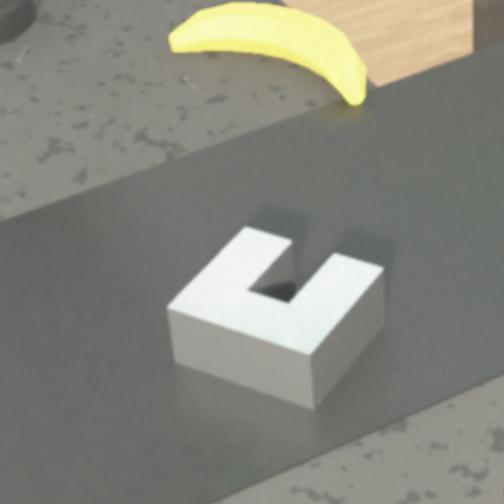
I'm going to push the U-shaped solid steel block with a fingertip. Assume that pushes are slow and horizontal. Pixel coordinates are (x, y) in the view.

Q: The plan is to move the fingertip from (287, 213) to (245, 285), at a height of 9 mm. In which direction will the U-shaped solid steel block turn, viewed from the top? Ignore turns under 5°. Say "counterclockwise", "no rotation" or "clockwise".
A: counterclockwise
